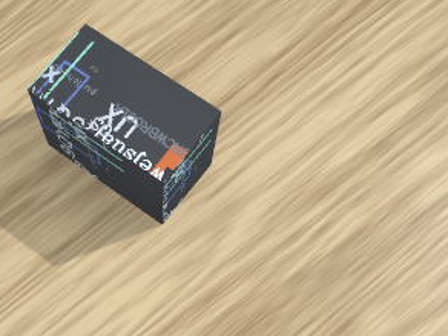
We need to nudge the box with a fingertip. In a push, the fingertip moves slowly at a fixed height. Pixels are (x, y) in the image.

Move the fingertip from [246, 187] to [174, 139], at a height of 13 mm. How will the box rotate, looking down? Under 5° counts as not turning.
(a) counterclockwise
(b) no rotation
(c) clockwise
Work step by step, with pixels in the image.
In the image, it goes mostly left.
The center of mass is at [126, 129]. Projected to the push's height, it's at [126, 138].
The push's line passes above the center of mass.
Pushing left, above the center of mass, turns it counterclockwise.
Answer: a
